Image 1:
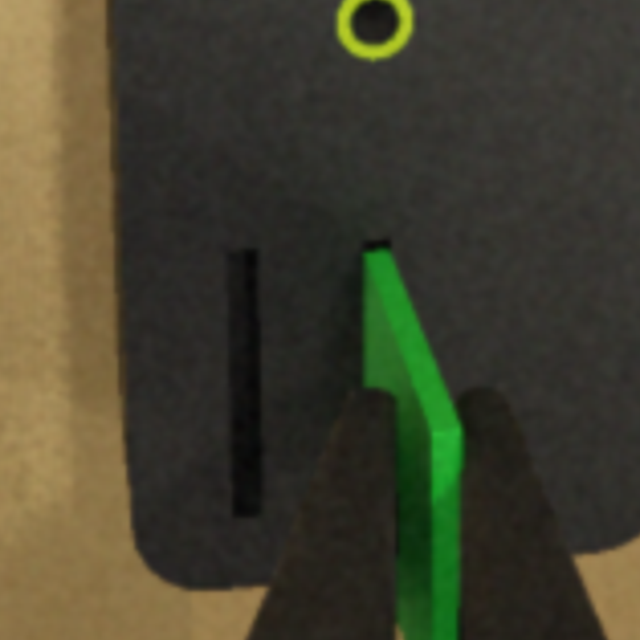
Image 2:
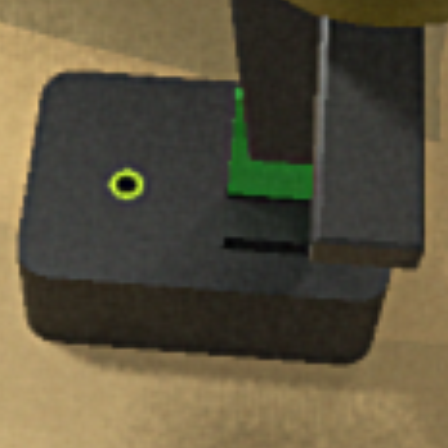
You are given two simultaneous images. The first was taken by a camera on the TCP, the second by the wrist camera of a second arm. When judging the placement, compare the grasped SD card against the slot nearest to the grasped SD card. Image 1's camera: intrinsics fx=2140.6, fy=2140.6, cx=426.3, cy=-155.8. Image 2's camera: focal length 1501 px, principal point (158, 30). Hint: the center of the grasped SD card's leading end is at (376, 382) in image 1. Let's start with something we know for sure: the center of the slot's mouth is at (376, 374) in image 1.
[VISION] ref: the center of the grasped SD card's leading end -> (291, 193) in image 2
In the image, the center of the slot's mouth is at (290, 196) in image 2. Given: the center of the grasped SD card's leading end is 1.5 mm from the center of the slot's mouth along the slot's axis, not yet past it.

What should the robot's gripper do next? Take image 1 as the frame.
It's lined up and straight, so push it straight in.
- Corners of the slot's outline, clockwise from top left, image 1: (360, 241), (391, 238), (392, 504), (362, 506)
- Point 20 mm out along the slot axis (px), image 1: (417, 490)
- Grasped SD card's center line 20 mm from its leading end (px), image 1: (417, 502)
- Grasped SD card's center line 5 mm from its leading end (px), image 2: (293, 179)
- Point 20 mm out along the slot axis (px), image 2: (299, 139)
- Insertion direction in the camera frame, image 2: [-0.01, 0.61, 0.79]
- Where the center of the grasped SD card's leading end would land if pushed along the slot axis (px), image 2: (290, 197)
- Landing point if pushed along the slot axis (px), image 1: (373, 374)
